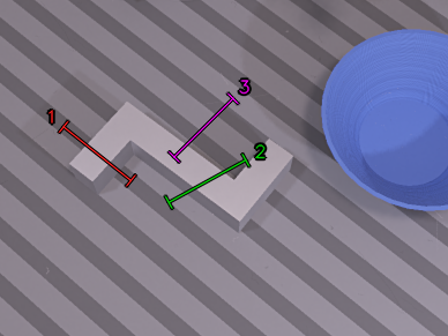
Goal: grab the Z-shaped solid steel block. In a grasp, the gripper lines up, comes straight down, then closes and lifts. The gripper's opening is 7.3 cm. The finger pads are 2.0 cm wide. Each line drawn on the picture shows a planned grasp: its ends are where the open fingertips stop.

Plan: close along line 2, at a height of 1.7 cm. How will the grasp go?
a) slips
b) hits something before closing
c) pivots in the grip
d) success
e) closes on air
b
